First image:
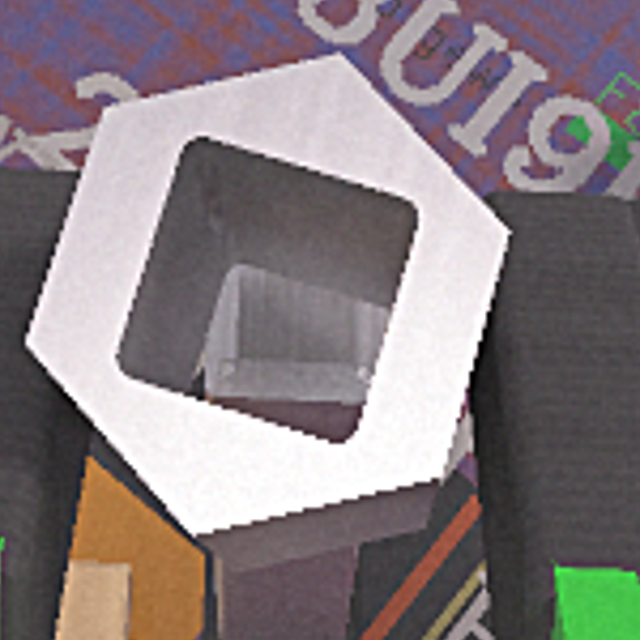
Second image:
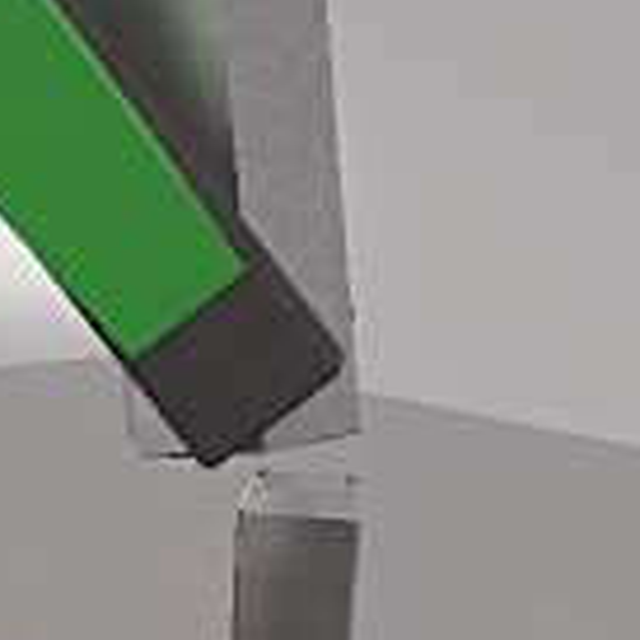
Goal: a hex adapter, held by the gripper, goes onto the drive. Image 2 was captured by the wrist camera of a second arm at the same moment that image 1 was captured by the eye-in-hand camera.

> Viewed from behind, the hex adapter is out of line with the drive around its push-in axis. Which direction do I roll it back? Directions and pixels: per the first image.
Counterclockwise

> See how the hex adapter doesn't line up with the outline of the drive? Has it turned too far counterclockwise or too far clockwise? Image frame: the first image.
clockwise

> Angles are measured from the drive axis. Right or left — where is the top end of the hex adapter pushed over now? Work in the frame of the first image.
It is pushed over to the left.

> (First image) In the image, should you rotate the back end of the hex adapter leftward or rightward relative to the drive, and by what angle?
Rightward, 2°

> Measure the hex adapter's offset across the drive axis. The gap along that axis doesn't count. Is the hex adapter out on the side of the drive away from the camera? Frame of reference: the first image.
No

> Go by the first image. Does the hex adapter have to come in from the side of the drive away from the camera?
No

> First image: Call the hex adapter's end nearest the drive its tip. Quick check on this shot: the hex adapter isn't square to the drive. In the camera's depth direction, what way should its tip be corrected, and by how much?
Toward the camera, 9°

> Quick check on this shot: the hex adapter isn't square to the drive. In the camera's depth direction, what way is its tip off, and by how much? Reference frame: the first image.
Away from the camera, 9°

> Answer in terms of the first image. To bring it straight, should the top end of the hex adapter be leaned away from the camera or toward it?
Lean it 9 degrees away from the camera.
